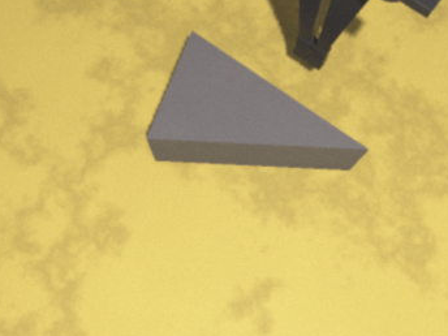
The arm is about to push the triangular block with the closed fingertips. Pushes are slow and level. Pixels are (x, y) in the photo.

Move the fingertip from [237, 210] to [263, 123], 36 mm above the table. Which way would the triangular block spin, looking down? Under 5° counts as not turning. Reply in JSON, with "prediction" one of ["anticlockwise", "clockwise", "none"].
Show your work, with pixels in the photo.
In the photo, it goes mostly up.
The center of mass is at [233, 118]. Projected to the push's height, it's at [234, 109].
The push's line passes right of the center of mass.
Pushing up, right of the center of mass, turns it counterclockwise.
Answer: {"prediction": "anticlockwise"}
